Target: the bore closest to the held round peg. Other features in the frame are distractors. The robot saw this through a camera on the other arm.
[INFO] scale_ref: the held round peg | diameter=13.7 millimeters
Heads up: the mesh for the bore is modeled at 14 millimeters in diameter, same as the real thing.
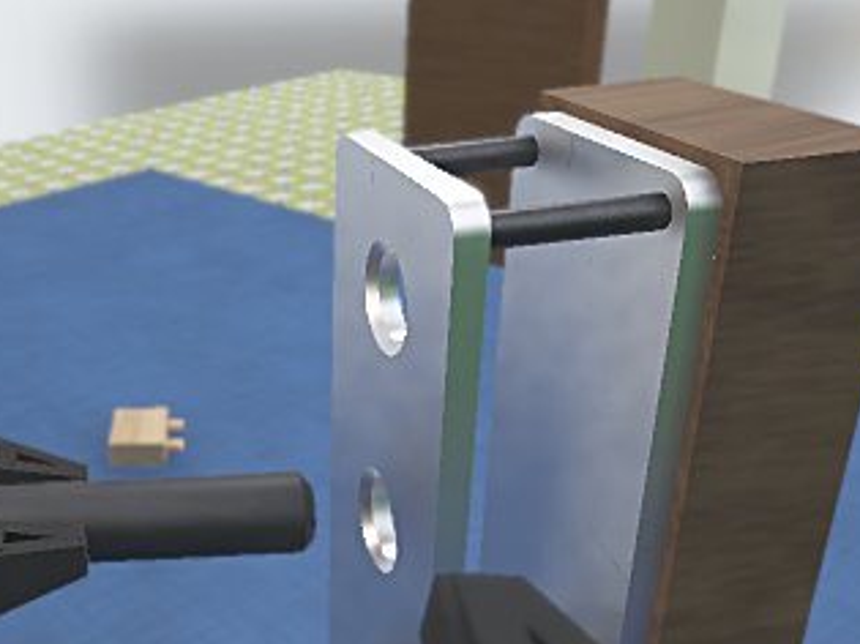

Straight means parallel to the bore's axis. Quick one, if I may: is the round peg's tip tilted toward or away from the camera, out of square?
Toward
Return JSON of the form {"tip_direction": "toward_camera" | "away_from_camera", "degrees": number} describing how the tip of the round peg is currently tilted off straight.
{"tip_direction": "toward_camera", "degrees": 5}
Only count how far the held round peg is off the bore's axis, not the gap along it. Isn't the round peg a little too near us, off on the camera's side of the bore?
No
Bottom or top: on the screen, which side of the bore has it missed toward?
top
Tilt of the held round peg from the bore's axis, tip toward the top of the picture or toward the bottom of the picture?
down
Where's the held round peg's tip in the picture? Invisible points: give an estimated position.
x=310, y=511
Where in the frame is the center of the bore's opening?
x=376, y=519
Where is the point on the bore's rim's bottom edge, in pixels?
x=384, y=562
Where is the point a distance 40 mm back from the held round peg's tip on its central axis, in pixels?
x=73, y=523
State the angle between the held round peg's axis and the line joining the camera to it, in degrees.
81°
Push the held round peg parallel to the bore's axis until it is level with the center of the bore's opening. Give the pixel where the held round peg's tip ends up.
x=362, y=504
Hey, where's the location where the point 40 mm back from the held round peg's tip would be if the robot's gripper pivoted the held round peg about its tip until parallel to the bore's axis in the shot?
x=74, y=543
